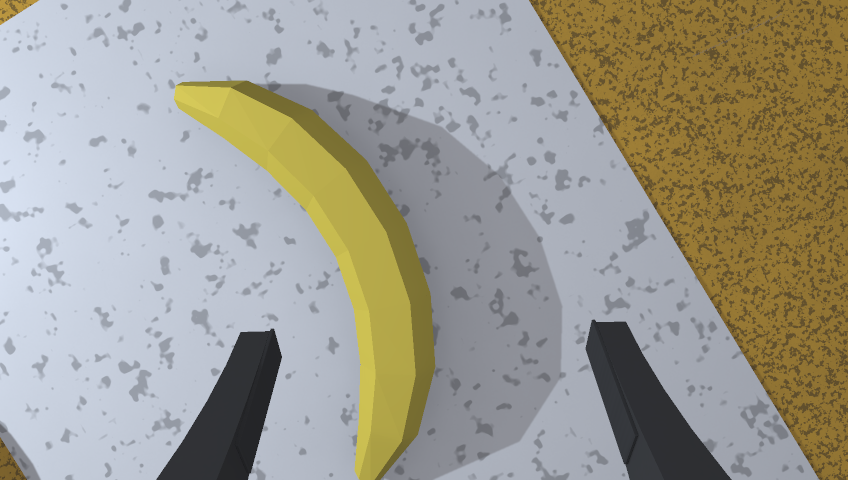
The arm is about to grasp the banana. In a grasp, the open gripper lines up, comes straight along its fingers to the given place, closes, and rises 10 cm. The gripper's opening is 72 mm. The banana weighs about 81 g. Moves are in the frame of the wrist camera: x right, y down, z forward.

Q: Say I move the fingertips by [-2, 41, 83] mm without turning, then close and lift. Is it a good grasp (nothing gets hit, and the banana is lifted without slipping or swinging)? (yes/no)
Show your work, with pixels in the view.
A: Open fingertips: [330, 406] and [515, 402]
Their height above the table: 10 mm
Way in: clear.
The fingers overlap it by 15 mm from their tips.
Width at the pads: 24 mm
Once gripped, the pads press on it about 10° from head-on.
Weight: about 81 g
Center of mass: [346, 252]
The pads can hold that.
Answer: yes

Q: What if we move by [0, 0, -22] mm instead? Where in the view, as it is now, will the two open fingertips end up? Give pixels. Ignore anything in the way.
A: [246, 365] and [625, 355]

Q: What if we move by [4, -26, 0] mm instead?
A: [294, 232] and [604, 223]

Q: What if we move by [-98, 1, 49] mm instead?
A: [19, 316] and [239, 310]

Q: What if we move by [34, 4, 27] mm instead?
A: [423, 339] and [677, 332]

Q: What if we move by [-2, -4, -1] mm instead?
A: [266, 324] and [578, 316]

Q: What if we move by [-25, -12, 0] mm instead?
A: [171, 289] and [481, 280]

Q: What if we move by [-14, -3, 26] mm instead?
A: [255, 313] and [511, 305]
